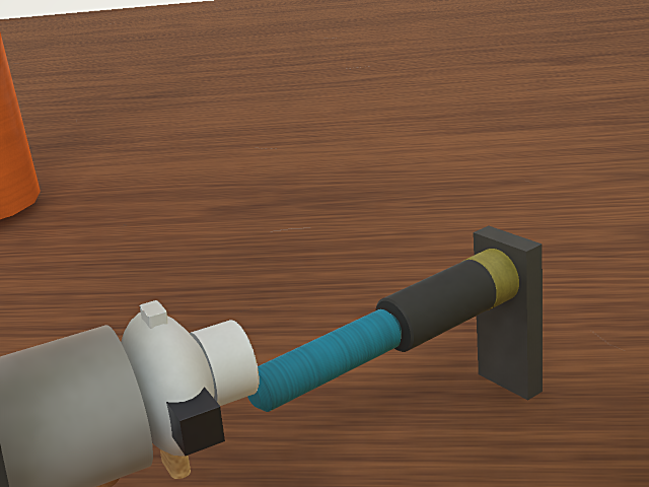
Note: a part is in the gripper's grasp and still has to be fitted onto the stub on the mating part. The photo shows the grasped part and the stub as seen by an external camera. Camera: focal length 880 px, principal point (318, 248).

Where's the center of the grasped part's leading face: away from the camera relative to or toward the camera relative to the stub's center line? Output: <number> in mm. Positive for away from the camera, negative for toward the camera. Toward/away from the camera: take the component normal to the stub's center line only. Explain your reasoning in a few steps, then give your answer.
Leading end at (242, 356), stub at (252, 394)
Gap along the axis ≈ 9.9 mm
Pushed straight on, it lands at (280, 339)
Its miss has a component of 48.7 px toward the camera
Scale that way ≈ 1.8 px/mm
Offset = 48.7 / 1.8 = 27.1 mm
=> -27.1

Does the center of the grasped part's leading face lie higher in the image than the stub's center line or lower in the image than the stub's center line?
higher

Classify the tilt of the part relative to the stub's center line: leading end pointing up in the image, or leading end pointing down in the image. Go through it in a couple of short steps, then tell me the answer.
Leading end at (242, 356)
30 mm back along its center line: (105, 402)
If it were straight, that would be at (113, 415)
The difference has a component of 15.8 px up in the image
At about 5.08 px/mm, that's 15.8 / 5.08 = 3.1 mm
Its rear end leans asin(3.1 / 30) = 6° that way, so its leading end points down in the image
=> down

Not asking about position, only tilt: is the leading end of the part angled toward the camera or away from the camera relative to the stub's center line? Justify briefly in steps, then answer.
If it were straight, the part would be seen about 67° from end-on
It's seen about 72° from end-on
Its rear end leans 72 - 67 = 5° away from the camera, so its leading end points toward the camera
=> toward
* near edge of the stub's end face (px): (257, 391)
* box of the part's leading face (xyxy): [227, 319, 259, 393]
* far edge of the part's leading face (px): (232, 362)
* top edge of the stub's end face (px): (246, 380)
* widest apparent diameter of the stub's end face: 30 px
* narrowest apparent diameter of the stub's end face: 12 px
